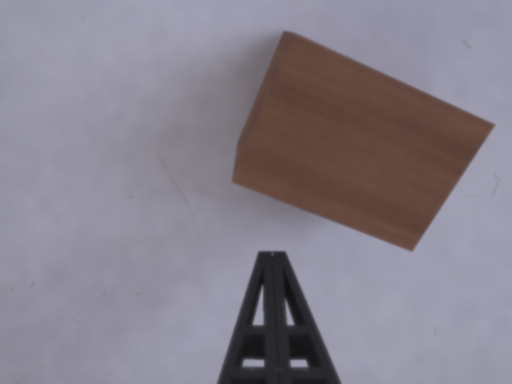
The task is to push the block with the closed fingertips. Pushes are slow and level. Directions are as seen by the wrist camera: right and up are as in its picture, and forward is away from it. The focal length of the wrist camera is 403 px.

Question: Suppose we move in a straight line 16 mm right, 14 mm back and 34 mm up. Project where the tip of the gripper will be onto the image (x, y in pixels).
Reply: (339, 127)

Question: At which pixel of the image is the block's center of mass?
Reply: (344, 134)

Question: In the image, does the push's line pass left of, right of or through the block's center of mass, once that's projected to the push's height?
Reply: Left of it

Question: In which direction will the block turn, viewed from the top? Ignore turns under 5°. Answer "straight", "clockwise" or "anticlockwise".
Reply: clockwise

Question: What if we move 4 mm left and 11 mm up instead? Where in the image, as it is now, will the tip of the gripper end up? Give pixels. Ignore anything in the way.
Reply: (258, 221)

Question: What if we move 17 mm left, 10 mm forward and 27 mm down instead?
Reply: (213, 344)

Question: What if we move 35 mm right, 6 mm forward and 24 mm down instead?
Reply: (390, 340)

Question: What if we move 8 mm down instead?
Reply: (271, 287)

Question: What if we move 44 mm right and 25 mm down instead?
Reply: (433, 352)
